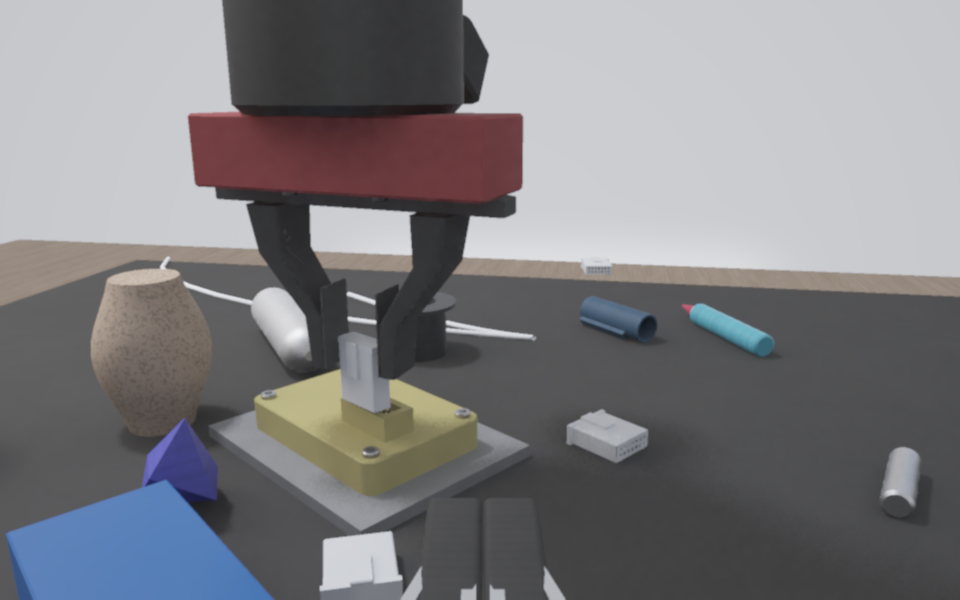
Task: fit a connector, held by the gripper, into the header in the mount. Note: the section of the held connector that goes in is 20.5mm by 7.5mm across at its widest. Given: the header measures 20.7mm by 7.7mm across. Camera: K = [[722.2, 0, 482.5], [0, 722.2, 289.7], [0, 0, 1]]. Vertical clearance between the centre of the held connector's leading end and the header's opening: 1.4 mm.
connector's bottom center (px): [365, 403]
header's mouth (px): [376, 402]
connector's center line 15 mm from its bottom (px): [363, 363]
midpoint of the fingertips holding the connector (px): [363, 366]
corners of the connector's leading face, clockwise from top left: [341, 398], [358, 393], [391, 407], [374, 413]
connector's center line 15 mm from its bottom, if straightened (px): [364, 364]
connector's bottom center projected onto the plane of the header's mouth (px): [366, 406]
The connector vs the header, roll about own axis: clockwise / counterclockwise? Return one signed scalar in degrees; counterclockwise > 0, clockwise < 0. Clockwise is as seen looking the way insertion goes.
-1
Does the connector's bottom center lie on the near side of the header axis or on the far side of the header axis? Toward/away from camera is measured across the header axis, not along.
near side
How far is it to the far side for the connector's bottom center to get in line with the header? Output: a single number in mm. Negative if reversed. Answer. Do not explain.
3
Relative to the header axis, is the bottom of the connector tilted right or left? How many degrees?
0°
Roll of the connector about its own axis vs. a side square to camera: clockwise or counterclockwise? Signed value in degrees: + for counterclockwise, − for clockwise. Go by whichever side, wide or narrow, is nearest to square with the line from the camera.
34
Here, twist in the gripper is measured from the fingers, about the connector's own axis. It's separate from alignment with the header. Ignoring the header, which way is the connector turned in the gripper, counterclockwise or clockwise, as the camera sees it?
It's turned clockwise in the gripper.
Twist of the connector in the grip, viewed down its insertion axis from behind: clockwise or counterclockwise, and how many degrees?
Clockwise 23°
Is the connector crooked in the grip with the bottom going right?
yes
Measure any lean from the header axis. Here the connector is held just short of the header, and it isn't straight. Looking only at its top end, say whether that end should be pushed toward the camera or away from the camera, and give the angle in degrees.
Toward the camera, 3°
